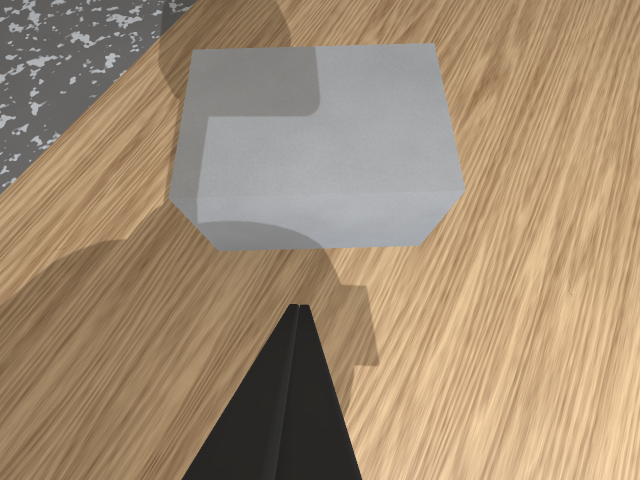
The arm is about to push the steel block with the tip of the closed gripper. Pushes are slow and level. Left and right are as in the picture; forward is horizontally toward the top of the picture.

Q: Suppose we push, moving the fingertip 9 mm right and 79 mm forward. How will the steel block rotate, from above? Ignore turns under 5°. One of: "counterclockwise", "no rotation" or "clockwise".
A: no rotation

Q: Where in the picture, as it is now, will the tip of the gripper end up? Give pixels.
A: (322, 145)

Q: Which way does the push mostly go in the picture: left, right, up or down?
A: up

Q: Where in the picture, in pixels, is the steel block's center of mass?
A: (316, 156)

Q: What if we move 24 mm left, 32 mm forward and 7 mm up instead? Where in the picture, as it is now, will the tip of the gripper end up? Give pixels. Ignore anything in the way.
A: (240, 230)
